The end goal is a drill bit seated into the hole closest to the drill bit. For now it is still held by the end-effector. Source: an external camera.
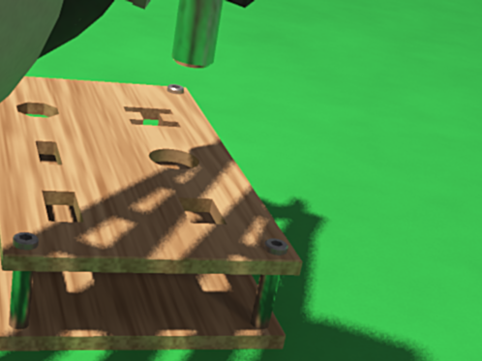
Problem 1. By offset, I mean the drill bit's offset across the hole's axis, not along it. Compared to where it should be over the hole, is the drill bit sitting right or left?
right
